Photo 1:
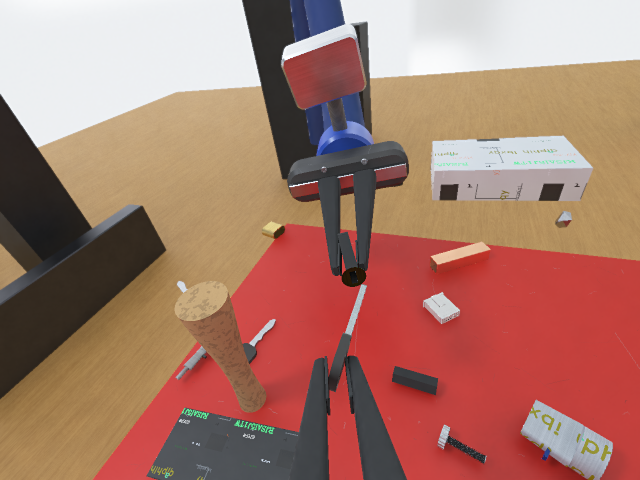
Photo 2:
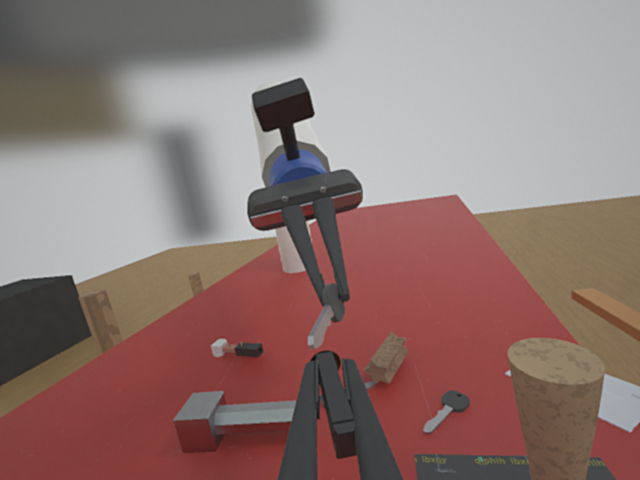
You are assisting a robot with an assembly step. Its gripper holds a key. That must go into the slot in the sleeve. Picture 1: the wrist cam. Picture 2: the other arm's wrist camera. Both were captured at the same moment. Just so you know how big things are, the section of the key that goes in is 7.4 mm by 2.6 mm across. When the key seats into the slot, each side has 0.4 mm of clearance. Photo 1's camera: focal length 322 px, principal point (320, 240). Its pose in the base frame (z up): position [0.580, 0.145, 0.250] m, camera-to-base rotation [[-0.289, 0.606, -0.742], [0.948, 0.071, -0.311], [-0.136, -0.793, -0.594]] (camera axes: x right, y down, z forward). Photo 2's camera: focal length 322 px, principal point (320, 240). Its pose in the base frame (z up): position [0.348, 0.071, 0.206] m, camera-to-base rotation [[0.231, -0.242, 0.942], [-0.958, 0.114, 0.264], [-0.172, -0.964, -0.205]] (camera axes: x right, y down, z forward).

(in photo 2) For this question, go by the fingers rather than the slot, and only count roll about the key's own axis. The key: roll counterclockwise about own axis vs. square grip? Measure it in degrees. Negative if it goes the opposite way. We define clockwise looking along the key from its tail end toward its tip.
-9.3
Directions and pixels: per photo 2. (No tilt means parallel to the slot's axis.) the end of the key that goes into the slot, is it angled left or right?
left
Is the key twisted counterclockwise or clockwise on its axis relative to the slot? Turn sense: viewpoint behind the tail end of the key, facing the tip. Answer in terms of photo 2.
Clockwise
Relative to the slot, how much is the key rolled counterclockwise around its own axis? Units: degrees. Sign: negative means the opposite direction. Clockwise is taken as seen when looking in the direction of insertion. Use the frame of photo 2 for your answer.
-18.6
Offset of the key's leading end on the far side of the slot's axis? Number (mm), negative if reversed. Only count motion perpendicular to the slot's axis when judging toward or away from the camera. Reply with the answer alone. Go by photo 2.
-2.4
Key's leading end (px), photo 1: (364, 286)
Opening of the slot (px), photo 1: (353, 277)
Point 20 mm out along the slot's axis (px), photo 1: (360, 303)
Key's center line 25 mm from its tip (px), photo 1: (351, 325)
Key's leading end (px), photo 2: (311, 347)
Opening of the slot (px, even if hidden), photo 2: (324, 364)
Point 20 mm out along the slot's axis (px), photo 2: (317, 338)
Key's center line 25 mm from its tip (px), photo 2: (325, 318)
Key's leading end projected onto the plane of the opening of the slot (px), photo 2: (315, 362)
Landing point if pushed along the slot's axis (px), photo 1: (360, 272)
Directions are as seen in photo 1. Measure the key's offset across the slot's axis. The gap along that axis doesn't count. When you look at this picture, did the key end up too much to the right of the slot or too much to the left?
right
